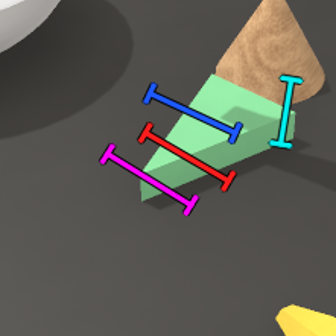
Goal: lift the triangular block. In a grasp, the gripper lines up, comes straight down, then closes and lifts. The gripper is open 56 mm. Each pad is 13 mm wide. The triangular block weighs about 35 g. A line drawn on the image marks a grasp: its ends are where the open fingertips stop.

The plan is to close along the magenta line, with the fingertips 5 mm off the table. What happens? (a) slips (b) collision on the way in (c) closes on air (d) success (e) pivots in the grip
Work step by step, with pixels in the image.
Open fingertips: (107, 153) and (190, 205)
Way in: clear.
The fingers overlap it by 11 mm from their tips.
Width at the pads: 9 mm
Once gripped, the pads press on it about 20° from head-on.
Weight: about 35 g
Center of mass: (217, 130), 48 mm horizontally from the middle of where it's gripped
The pads can hold that.
Answer: d
